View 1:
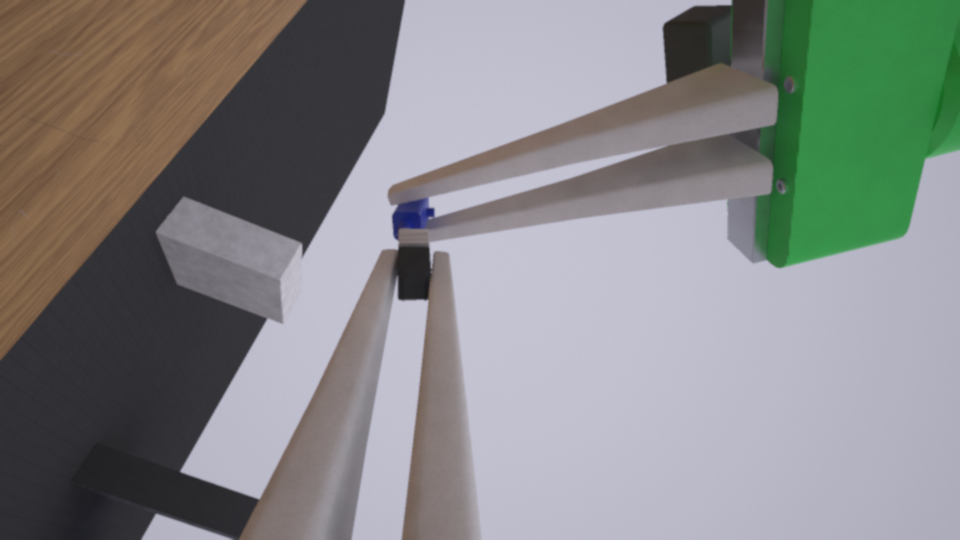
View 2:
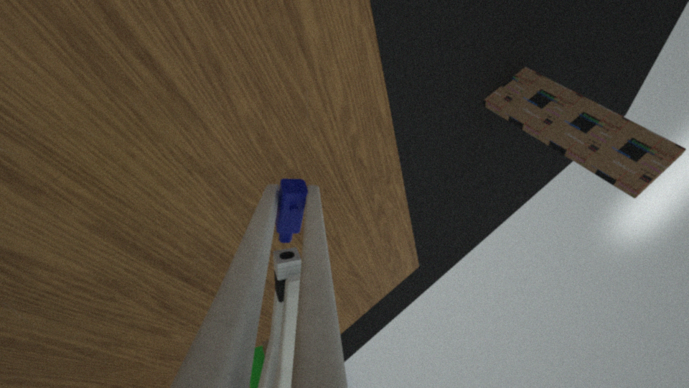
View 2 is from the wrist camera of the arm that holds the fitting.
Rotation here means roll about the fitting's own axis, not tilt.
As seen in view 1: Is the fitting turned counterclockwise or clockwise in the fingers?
Clockwise
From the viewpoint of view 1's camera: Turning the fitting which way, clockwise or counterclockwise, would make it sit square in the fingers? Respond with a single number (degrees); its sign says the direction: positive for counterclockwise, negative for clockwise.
12.0
